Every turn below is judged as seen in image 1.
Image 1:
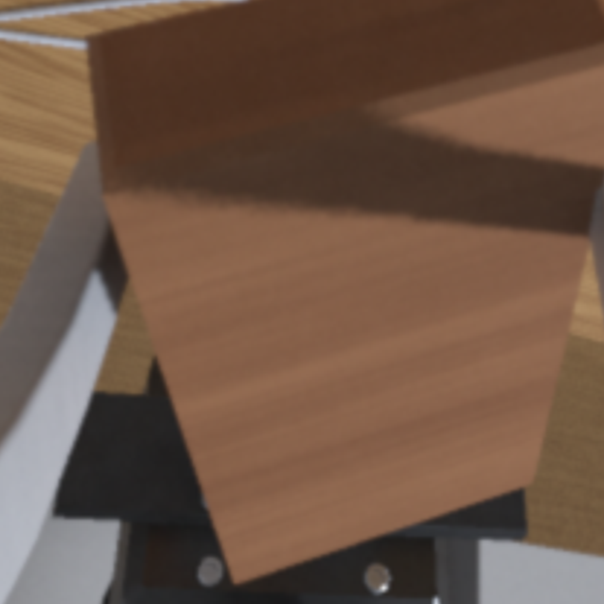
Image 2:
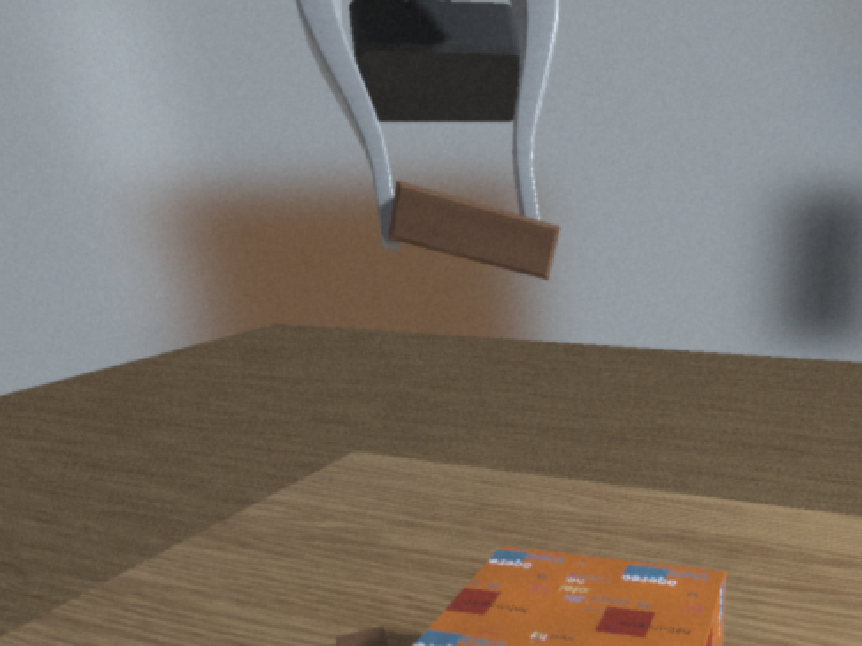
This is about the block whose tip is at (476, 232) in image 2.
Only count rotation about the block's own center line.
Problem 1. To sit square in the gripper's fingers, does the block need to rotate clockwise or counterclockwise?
clockwise
